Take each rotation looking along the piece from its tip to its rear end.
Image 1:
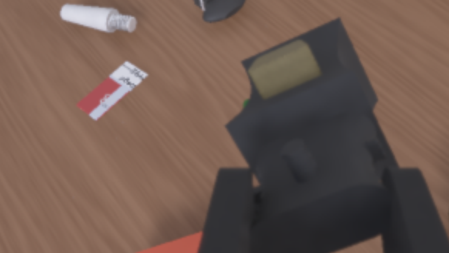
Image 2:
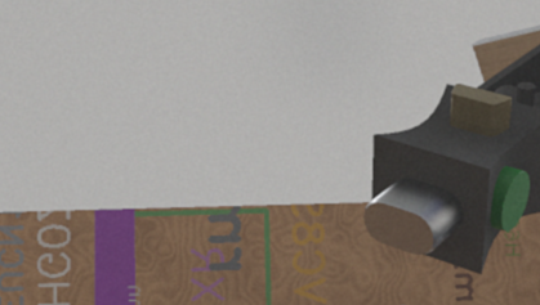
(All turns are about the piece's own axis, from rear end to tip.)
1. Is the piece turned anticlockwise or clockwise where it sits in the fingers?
clockwise

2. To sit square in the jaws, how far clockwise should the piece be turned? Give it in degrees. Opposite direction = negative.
-25
